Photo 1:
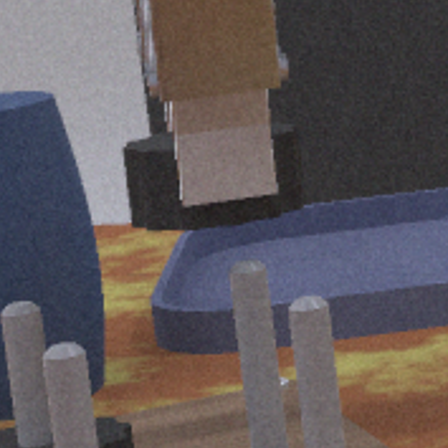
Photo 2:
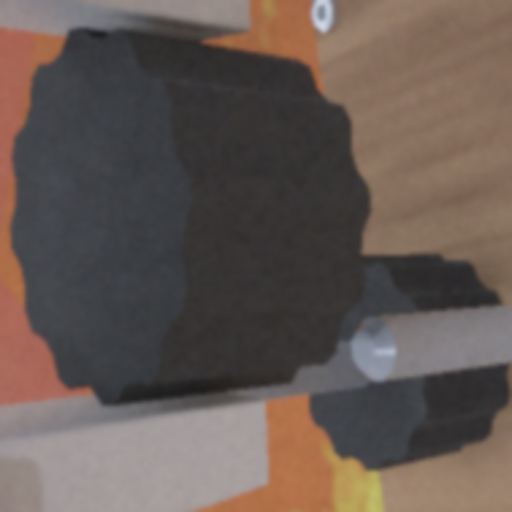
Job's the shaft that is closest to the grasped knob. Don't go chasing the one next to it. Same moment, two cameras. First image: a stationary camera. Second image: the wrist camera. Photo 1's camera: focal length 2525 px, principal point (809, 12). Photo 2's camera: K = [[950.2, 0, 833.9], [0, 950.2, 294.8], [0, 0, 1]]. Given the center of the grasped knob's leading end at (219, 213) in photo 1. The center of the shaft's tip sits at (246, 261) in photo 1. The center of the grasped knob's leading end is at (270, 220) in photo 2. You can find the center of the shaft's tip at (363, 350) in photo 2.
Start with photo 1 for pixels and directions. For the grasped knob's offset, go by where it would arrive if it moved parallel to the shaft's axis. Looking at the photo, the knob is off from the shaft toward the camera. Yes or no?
No

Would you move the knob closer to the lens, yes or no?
Yes

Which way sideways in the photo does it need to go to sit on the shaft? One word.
right

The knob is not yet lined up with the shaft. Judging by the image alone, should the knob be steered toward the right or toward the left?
Toward the right

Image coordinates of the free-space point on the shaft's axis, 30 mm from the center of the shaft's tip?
(226, 103)

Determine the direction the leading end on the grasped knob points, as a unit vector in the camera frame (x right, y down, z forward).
[0.09, 0.99, 0.10]

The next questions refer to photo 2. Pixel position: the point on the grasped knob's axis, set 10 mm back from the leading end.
(157, 218)

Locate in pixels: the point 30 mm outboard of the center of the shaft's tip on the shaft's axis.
(3, 391)

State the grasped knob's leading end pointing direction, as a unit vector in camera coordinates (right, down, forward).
[0.50, -0.04, 0.86]

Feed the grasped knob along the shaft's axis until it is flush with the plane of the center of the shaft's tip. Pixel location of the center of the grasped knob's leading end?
(340, 221)

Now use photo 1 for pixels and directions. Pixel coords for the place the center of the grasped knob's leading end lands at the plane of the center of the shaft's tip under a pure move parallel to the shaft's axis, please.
(224, 251)
